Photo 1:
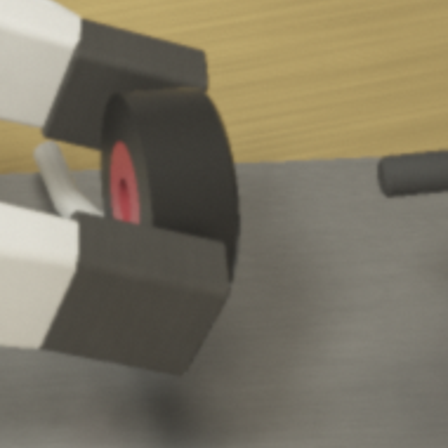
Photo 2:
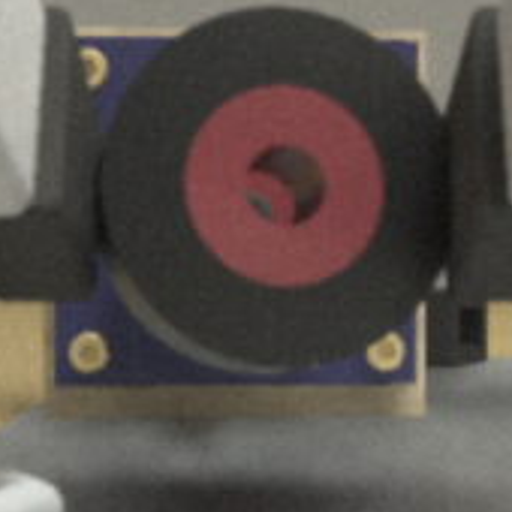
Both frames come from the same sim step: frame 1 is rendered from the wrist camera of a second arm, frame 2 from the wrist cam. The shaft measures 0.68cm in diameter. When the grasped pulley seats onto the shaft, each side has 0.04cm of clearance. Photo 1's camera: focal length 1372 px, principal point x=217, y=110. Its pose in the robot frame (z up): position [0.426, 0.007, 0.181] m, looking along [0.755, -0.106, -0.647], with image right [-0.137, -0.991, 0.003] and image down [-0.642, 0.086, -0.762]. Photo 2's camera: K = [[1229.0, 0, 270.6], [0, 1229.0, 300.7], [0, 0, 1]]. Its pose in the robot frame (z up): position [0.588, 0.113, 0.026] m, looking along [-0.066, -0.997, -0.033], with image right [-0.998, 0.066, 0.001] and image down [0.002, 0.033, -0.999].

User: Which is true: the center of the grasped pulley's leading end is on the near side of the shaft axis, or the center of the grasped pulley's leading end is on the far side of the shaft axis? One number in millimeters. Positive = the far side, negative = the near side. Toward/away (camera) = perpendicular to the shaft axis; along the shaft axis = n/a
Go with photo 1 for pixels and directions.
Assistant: 0
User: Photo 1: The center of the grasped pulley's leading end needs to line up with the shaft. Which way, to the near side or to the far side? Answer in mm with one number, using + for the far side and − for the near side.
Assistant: 0
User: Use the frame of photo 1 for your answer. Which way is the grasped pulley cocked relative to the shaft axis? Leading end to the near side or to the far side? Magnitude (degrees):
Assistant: 11° to the far side
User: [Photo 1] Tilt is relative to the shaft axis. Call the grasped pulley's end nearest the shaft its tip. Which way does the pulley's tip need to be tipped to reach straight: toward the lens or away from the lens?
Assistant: Toward the lens, by 11°.
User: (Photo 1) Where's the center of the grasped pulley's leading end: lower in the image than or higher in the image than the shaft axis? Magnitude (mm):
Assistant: 0 mm
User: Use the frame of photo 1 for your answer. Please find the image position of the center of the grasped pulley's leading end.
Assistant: x=207, y=193
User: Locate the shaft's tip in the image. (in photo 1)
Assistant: x=381, y=177
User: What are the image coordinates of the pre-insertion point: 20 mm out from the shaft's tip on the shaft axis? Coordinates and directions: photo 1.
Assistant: x=257, y=189
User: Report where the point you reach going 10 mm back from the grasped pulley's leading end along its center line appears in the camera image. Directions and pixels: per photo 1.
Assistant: x=146, y=199
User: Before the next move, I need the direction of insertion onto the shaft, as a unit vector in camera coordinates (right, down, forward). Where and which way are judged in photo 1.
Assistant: [0.99, -0.09, 0.11]
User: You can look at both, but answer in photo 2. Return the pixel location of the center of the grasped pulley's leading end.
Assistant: x=257, y=208
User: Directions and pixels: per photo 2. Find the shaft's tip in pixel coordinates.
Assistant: x=246, y=217
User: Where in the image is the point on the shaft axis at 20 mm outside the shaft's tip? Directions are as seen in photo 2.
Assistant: x=255, y=210
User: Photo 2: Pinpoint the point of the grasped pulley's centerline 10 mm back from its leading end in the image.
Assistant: x=277, y=191
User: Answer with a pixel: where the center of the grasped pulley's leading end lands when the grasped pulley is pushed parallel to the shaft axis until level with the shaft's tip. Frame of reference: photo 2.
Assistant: x=244, y=218
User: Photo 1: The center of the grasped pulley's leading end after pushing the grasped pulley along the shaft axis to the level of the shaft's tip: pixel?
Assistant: x=380, y=176
